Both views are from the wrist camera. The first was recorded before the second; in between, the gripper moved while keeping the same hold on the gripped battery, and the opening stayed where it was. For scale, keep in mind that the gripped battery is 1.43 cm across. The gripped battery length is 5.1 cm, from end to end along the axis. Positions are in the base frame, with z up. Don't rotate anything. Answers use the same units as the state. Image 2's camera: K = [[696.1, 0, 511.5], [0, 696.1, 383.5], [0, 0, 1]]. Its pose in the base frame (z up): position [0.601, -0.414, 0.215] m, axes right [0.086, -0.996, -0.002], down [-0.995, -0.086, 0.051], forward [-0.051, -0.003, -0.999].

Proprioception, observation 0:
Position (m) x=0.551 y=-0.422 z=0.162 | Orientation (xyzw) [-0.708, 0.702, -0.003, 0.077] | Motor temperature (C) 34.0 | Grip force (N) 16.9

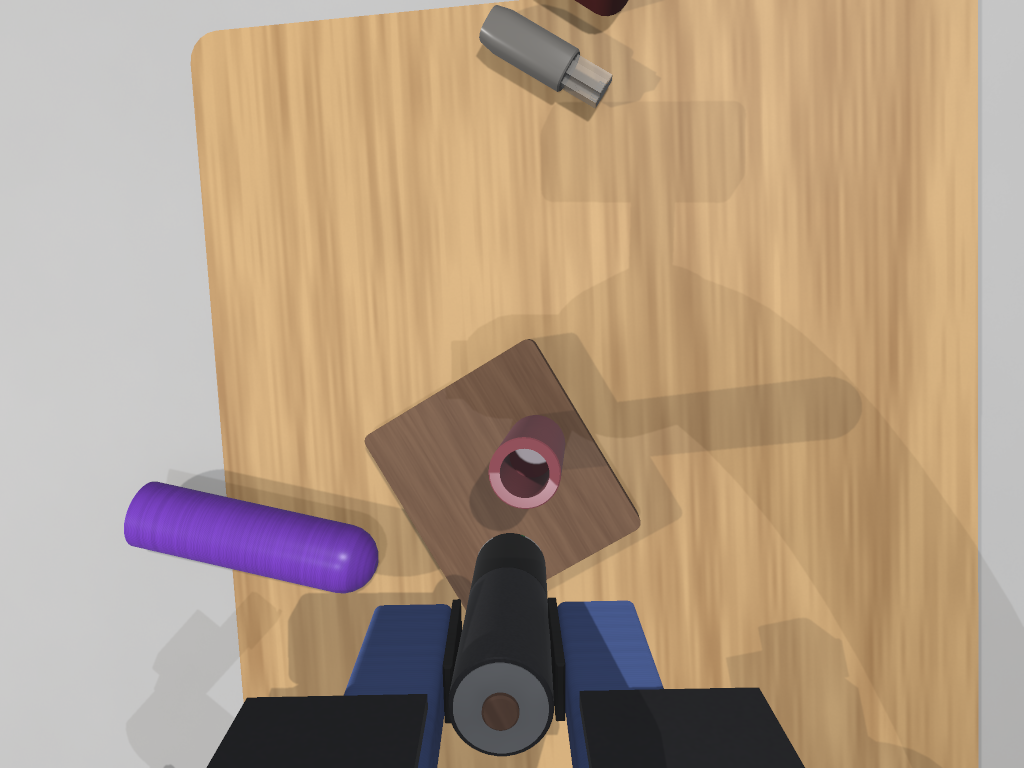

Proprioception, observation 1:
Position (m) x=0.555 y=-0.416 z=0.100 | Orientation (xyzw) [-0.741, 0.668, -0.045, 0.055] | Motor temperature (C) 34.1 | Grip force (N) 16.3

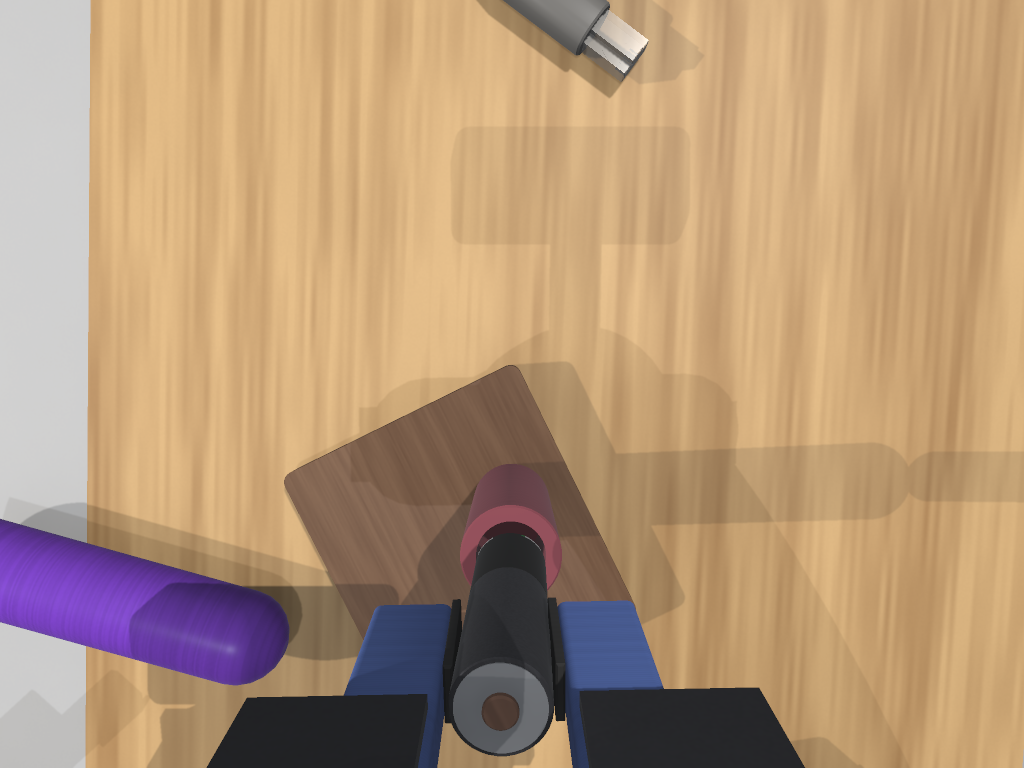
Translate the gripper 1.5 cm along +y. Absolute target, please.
x=0.555 y=-0.401 z=0.100
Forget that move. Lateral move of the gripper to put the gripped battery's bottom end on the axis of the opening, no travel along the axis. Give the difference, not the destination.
x=-0.001 y=0.000 z=0.000
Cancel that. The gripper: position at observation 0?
x=0.551 y=-0.422 z=0.162
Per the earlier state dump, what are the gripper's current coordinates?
x=0.555 y=-0.416 z=0.100
